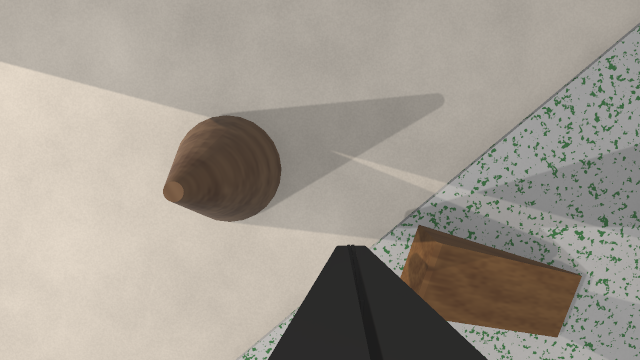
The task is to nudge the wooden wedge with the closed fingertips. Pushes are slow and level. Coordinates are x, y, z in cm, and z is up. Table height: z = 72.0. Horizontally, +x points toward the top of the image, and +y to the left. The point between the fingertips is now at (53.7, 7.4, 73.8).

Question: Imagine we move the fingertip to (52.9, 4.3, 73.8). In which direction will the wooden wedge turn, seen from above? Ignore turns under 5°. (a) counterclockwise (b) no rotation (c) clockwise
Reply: b

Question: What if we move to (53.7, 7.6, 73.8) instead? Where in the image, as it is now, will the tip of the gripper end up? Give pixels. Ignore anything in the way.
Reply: (345, 250)

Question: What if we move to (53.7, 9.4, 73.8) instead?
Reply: (295, 250)
